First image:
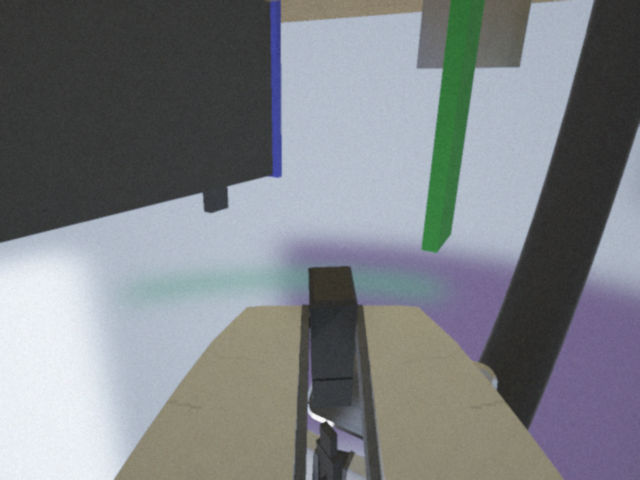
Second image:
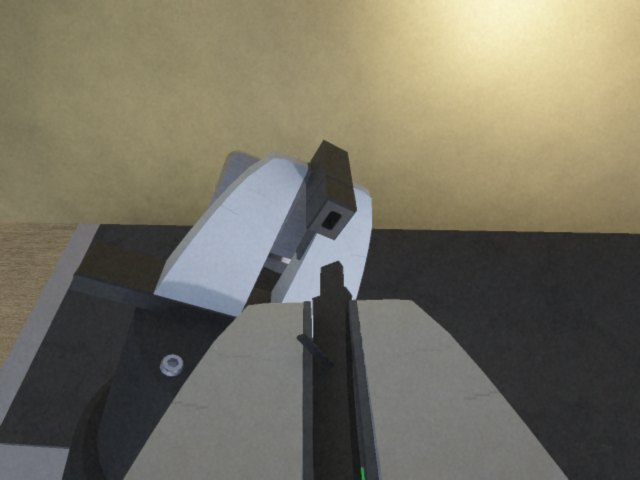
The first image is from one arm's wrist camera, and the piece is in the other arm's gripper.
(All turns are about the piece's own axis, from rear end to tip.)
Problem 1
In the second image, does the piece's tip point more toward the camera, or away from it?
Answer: away
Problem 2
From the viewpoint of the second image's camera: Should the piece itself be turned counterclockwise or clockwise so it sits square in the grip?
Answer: clockwise
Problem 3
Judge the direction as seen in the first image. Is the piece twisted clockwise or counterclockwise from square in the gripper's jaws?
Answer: clockwise
